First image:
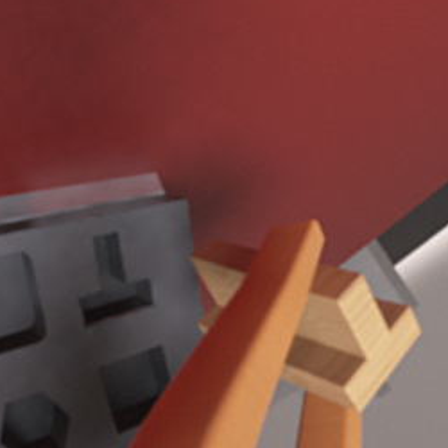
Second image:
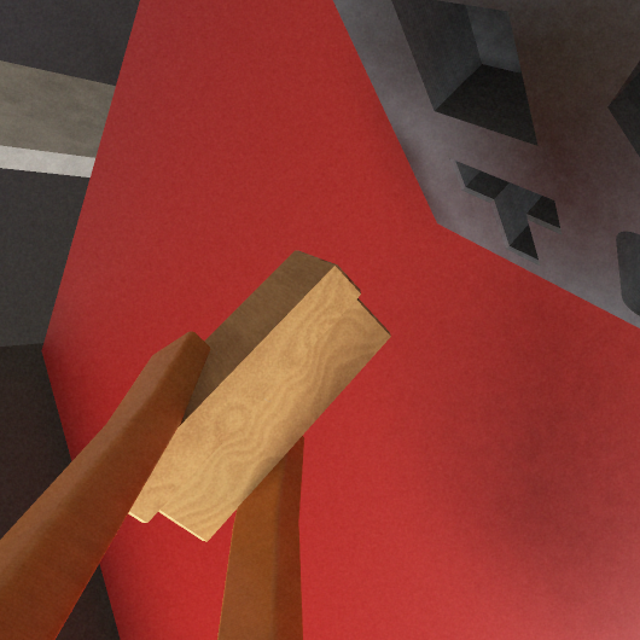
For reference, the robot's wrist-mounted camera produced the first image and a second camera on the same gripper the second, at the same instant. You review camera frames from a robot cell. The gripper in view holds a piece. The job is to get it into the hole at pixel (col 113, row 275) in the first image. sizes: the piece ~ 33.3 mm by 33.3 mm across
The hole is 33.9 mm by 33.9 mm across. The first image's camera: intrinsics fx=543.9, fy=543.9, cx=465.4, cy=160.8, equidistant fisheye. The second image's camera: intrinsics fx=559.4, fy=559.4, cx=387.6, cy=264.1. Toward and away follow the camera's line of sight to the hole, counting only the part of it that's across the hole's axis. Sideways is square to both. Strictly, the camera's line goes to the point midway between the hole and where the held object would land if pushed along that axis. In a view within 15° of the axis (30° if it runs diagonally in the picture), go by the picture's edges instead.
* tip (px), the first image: [219, 282]
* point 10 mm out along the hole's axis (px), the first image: [123, 280]
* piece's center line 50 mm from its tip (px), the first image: [308, 312]
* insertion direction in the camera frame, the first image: [-0.86, -0.03, 0.51]
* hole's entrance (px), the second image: [511, 220]
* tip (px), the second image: [351, 294]
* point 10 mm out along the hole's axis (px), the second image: [489, 244]
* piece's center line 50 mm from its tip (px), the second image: [228, 424]
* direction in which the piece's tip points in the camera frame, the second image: [0.66, -0.71, 0.23]
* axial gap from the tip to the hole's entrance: 45.0 mm
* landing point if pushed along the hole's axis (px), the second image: [449, 192]
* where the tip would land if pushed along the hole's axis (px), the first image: [164, 262]
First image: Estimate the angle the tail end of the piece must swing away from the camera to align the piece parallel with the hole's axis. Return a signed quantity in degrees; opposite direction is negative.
+1
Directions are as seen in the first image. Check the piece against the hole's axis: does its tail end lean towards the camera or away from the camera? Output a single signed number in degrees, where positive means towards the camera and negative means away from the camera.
+1
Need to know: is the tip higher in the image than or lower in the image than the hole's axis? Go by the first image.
higher
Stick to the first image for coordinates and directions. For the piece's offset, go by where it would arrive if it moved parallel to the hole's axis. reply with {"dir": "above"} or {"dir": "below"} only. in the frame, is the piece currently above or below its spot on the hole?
{"dir": "above"}
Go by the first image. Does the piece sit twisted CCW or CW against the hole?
It sits twisted 24° CCW.
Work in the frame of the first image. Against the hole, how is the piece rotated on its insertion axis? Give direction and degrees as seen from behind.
Anticlockwise 24°
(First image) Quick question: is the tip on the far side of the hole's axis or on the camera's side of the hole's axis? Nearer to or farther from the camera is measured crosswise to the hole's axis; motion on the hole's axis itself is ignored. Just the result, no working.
far side
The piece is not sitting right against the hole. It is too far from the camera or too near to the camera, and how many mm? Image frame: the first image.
Too far from the camera, by 20.7 mm.
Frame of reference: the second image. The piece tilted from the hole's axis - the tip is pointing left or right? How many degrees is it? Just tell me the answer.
left, 1°
